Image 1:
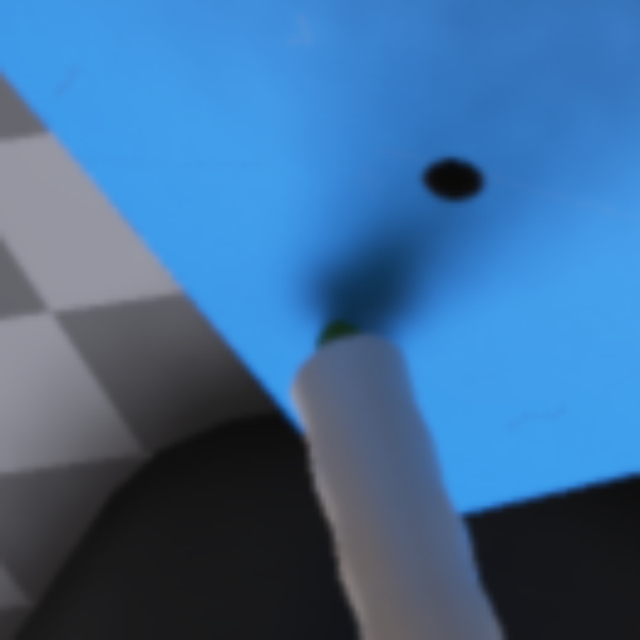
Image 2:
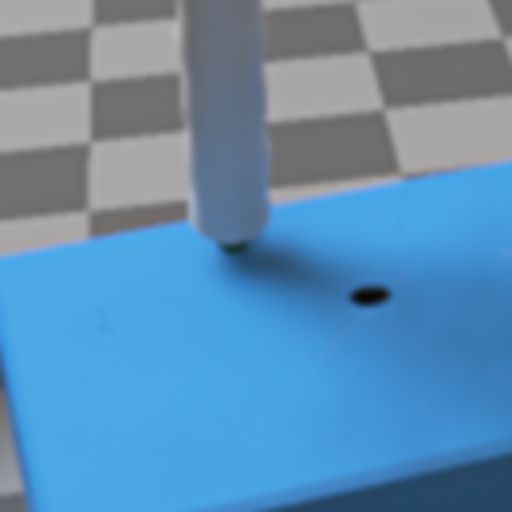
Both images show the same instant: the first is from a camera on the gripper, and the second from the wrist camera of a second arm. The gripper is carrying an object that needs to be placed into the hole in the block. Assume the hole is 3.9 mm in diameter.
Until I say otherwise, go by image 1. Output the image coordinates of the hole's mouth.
(453, 180)
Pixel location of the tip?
(335, 333)
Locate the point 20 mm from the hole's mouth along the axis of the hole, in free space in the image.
(420, 418)
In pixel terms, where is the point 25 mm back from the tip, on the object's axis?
(416, 589)
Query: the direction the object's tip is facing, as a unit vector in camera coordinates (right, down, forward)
[-0.35, -0.55, 0.75]
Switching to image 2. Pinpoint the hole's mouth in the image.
(370, 296)
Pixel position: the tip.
(232, 244)
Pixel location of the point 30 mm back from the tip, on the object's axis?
(221, 38)
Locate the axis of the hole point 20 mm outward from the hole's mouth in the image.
(356, 114)
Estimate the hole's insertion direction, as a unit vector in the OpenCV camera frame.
[0.02, 0.91, 0.41]
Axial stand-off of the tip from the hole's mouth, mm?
0.6 mm
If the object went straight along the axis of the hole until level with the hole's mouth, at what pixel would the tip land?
(232, 249)
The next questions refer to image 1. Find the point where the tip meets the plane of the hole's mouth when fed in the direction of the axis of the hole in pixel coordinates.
(337, 327)
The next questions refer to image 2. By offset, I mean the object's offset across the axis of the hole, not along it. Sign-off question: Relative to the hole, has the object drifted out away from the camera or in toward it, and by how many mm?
Out away from the camera, 12.4 mm
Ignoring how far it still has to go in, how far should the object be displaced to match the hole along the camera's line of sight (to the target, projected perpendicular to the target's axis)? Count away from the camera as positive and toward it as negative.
-12.4 mm
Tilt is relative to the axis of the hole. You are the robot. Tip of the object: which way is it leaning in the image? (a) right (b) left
b
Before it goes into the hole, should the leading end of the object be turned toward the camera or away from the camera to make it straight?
toward
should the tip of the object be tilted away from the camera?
no
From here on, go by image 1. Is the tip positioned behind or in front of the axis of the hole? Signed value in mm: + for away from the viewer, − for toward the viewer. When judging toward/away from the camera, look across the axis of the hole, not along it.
17.0
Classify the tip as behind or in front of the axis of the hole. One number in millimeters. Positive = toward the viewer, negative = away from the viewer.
-17.0
